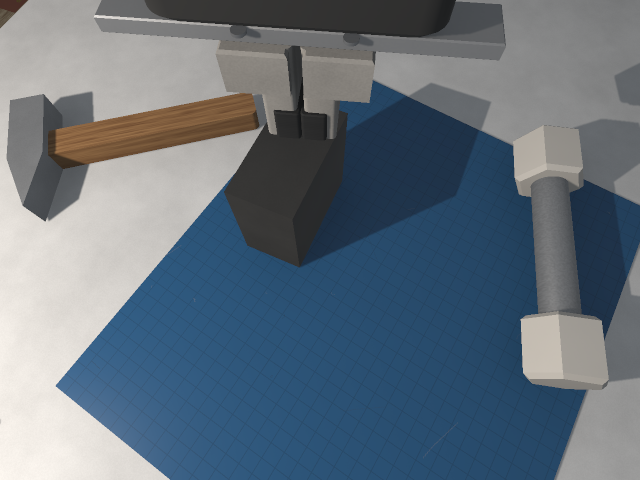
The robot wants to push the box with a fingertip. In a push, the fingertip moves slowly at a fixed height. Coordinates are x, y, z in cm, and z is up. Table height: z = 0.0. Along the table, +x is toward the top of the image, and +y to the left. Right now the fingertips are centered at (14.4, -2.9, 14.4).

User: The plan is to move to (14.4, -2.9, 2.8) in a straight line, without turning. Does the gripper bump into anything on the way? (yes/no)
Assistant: yes
